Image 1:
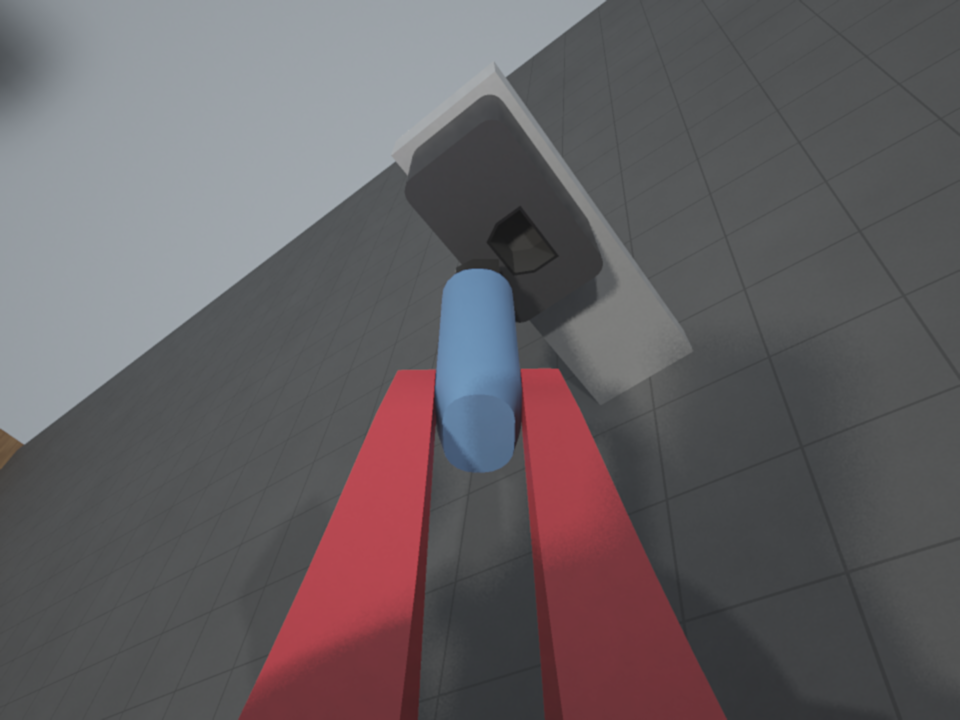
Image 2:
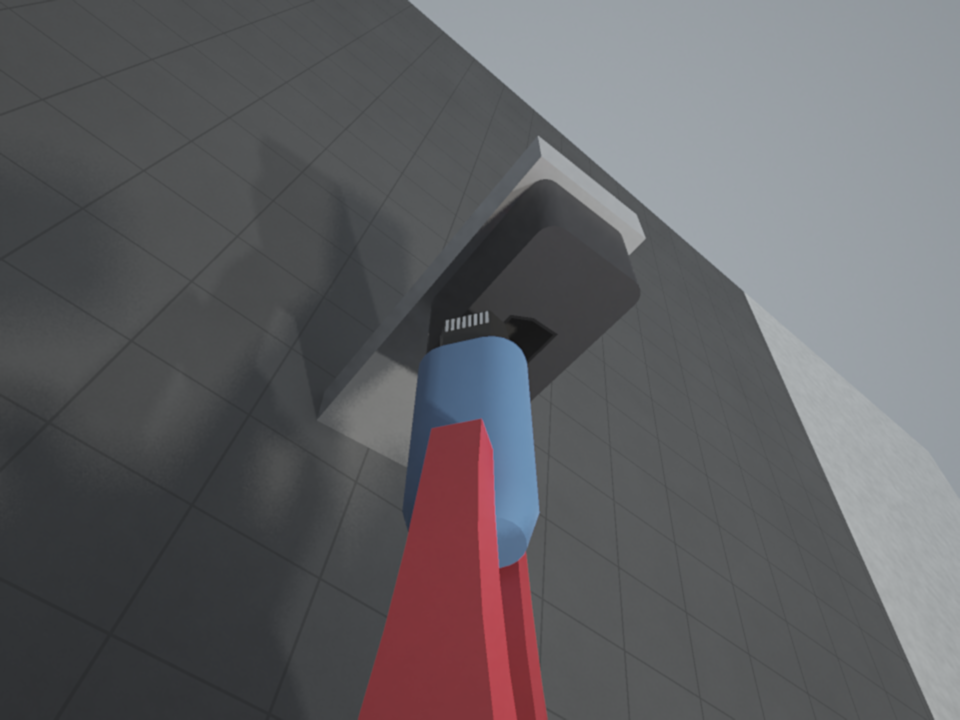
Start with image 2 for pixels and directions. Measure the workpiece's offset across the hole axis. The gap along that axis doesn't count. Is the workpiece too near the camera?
Yes

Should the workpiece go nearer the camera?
No

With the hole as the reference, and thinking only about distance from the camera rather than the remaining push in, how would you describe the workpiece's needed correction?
Further from the camera

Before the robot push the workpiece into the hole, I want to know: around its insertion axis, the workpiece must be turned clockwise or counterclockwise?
Counterclockwise

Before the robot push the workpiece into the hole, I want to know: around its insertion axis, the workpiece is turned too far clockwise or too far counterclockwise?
Too far clockwise

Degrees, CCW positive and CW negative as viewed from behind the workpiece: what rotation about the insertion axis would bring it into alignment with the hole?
37°

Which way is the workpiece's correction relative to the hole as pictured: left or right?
Right

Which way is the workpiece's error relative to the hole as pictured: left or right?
Left

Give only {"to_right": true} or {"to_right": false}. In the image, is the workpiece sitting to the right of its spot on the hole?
{"to_right": false}
